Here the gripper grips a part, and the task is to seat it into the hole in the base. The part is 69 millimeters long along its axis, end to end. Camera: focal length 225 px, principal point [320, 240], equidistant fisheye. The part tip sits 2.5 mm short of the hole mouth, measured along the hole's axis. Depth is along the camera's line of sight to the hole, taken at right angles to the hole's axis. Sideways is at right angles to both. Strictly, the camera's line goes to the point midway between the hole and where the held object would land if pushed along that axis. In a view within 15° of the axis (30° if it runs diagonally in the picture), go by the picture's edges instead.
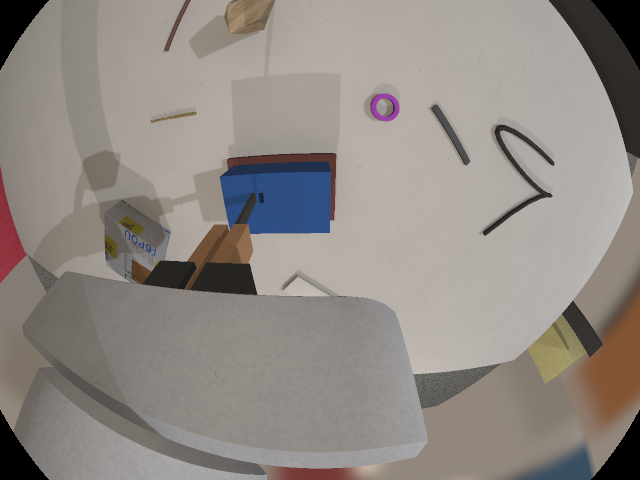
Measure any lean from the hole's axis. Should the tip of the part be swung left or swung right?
It should be swung right.
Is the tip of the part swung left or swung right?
It's swung left.
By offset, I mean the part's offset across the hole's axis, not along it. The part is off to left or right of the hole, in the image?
Left
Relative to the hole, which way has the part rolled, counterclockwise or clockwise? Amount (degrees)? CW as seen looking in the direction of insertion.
Can't tell exactly from this view: probably between 3 deg clockwise and 25 deg counterclockwise. A closer look or another angle would help.
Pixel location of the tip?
[254, 197]
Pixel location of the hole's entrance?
[260, 198]
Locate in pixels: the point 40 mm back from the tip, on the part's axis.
[241, 222]
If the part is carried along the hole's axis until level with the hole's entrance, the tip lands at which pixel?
[255, 196]
